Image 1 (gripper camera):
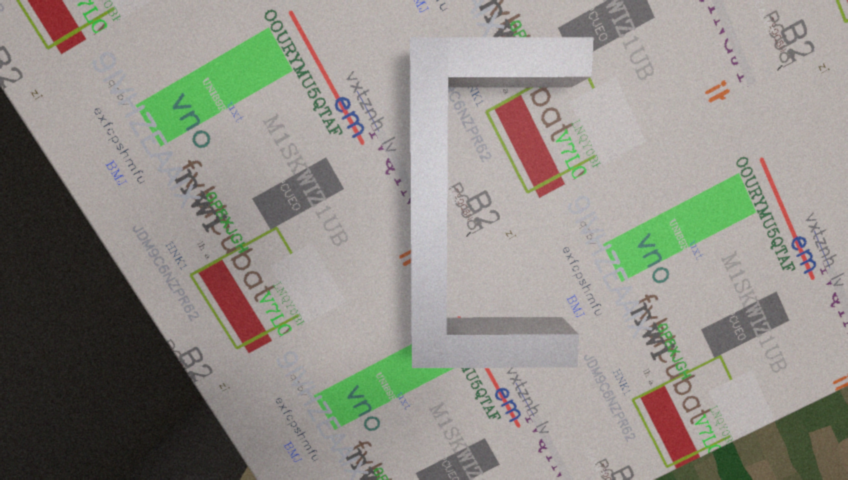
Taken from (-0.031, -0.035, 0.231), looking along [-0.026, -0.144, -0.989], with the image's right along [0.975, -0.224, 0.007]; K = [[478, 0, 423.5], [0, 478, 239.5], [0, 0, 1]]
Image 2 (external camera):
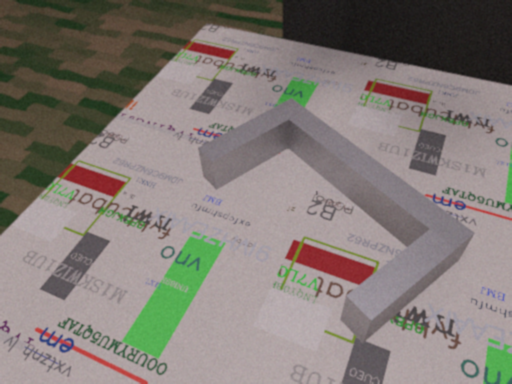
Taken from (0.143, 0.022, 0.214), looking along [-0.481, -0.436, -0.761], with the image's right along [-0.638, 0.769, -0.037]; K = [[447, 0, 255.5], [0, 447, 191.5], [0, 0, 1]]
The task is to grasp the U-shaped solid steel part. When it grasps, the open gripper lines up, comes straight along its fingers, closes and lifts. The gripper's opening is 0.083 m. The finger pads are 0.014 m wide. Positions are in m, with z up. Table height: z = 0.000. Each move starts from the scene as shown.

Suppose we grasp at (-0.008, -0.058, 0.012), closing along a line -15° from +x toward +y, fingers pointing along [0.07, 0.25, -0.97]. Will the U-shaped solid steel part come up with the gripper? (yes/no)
yes

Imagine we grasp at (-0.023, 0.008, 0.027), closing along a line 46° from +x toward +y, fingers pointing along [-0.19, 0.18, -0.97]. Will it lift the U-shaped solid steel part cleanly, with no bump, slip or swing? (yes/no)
no

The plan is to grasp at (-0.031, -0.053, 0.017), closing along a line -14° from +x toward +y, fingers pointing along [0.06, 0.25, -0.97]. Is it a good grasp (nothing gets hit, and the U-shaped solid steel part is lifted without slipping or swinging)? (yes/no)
yes

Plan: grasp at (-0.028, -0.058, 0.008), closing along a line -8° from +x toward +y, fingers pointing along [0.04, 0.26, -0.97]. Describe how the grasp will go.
It's held firmly, and lifts cleanly.

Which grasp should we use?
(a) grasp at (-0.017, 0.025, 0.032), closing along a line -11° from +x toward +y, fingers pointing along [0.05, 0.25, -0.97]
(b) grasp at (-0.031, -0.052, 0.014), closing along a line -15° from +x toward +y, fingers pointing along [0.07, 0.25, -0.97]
(b)

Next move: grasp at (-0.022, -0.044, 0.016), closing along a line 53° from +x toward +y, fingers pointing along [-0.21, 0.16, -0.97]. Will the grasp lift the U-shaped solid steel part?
No.

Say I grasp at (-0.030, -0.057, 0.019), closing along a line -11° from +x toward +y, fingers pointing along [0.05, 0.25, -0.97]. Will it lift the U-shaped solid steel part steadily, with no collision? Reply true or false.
true

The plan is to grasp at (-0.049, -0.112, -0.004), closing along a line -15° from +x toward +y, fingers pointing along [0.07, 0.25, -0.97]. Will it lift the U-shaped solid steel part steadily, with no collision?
No

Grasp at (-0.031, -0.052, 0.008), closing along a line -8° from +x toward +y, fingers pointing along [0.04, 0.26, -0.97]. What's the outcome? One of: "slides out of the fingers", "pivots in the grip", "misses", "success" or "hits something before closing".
success
